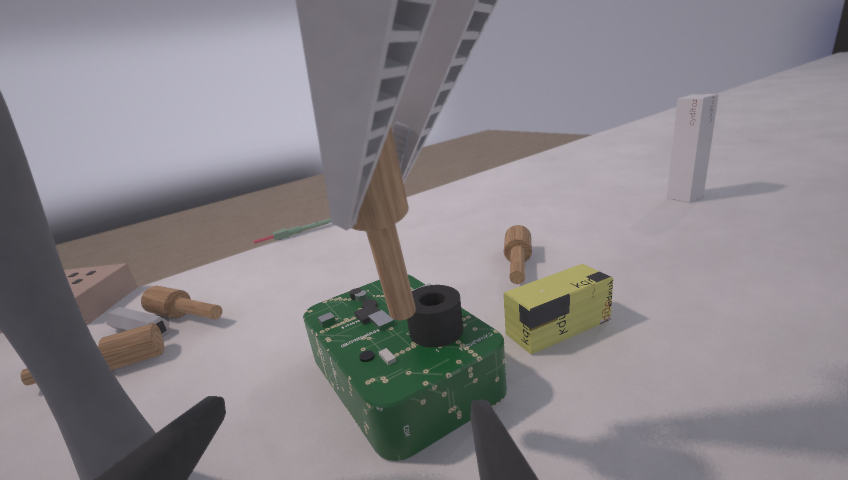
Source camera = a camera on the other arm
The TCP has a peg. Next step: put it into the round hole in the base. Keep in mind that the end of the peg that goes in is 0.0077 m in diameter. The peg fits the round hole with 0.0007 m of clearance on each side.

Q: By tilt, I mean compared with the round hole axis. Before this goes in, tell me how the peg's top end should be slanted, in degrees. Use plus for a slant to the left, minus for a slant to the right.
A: -4°

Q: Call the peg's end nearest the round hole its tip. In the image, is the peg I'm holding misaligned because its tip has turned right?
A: Yes

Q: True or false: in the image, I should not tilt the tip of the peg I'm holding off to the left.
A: False

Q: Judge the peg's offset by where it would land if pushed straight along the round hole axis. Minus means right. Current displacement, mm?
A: 10 mm

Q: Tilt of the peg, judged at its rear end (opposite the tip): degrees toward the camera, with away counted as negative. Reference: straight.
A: 9°

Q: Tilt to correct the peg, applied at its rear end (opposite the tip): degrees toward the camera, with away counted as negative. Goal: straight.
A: -9°

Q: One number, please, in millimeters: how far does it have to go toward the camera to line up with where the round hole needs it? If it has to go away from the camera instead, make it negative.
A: -26 mm
